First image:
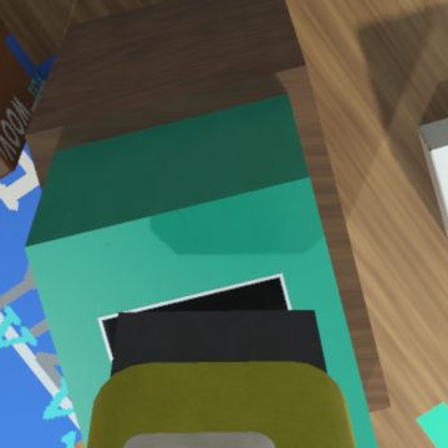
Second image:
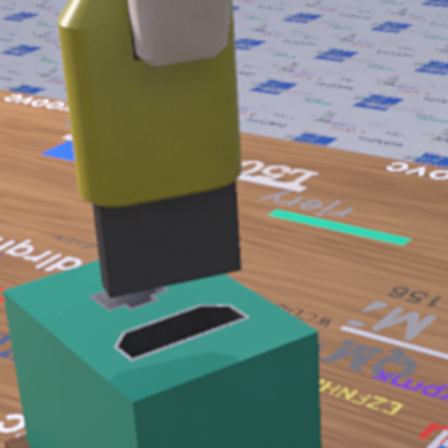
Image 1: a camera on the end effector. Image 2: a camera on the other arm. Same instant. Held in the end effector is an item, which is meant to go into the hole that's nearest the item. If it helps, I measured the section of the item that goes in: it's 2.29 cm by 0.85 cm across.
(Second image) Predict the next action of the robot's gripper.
Turn the item 14° anticlockwise, as seen from its rear end. Move the item 0.6 mm to the right and 5.5 mm away from the viewer. Then push it straight in.
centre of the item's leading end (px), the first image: (216, 343)
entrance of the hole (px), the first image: (199, 330)
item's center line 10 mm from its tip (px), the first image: (218, 388)
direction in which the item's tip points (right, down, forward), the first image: [-0.01, -0.19, 0.98]
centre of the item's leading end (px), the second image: (169, 275)
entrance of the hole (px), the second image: (177, 328)
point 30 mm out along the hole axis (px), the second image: (163, 168)
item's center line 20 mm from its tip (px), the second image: (158, 162)
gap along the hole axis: 13.2 mm
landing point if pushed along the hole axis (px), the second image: (175, 343)
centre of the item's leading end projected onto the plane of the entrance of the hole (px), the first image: (214, 292)
